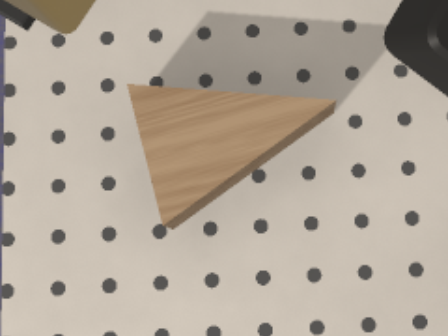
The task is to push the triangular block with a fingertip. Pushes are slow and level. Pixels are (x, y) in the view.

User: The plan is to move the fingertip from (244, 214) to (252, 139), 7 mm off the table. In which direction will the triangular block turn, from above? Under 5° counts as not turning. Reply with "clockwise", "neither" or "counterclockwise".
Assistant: counterclockwise

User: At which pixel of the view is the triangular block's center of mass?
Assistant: (212, 141)
